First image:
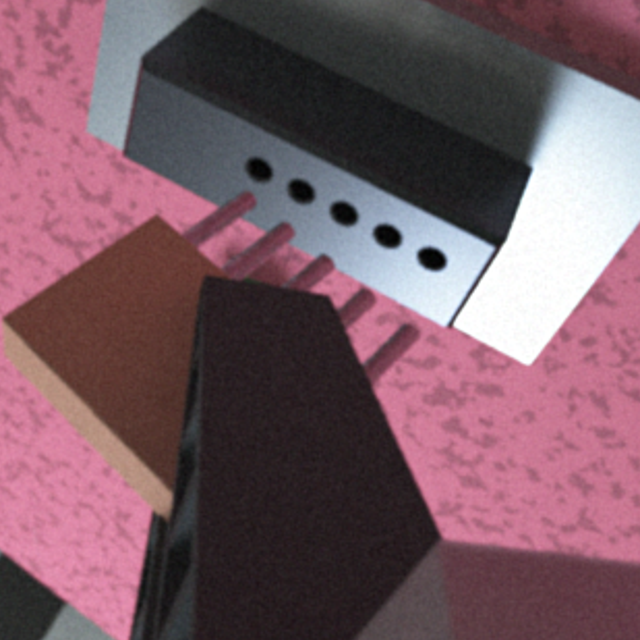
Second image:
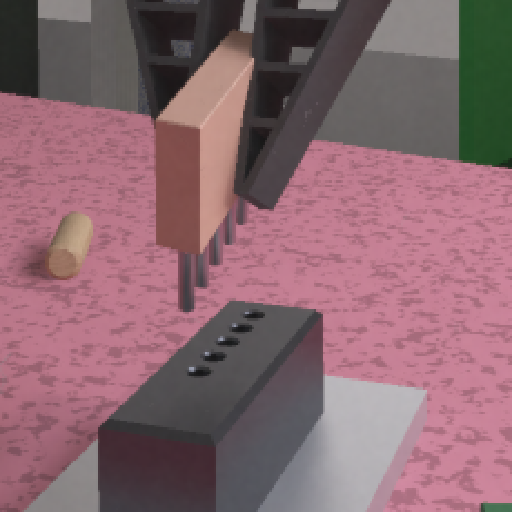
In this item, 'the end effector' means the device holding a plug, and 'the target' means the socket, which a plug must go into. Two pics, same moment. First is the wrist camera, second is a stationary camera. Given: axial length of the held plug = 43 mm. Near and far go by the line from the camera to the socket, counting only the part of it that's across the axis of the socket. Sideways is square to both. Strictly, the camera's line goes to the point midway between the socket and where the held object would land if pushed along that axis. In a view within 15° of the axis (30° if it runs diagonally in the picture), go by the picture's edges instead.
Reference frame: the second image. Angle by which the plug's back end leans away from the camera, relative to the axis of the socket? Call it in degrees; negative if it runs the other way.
-17
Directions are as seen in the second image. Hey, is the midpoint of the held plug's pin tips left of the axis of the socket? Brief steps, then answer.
Leading end at [215, 261], socket at [227, 341]
Gap along the axis ≈ 15.6 mm
Pushed straight in, it lands at [216, 336]
Its miss has a component of 11.5 px left
Scale that way ≈ 4.84 px/mm
Offset = 11.5 / 4.84 = 2.4 mm
=> yes
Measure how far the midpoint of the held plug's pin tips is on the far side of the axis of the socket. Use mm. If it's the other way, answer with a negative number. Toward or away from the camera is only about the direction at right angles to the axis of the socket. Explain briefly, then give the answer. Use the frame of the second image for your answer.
The second image: leading end at [215, 261], socket at [227, 341]
The first image: leading end at [326, 262], socket at [343, 213]
Let g be the gap along the axis, d the offset away from the second image's camera, and s the offset to the right in the second image
s ≈ -2.4 mm
In the second image it looks 15.7 mm out along the axis: 0.93 g + 0.36 d = 15.7
In the first image it looks 1.7 mm across the axis (right is positive): 0.89 d + 0.45 s = 1.7
Solving: g = 15.7 mm, d = 3.1 mm
=> 3.1
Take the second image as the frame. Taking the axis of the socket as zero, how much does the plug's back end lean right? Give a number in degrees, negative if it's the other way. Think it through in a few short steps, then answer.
Leading end at [215, 261]
30 mm back along its center line: [216, 134]
If it were straight, that would be at [214, 117]
The difference has a component of 2.3 px right
At about 4.92 px/mm, that's 2.3 / 4.92 = 0.5 mm
Its back end leans asin(0.5 / 30) = 1° that way, so its leading end points left
=> 1
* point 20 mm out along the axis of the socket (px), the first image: [297, 288]
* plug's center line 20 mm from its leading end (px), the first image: [236, 338]
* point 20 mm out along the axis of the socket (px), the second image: [226, 245]
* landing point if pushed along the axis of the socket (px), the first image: [361, 205]
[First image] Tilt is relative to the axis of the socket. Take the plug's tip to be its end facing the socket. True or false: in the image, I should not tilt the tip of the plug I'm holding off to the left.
False
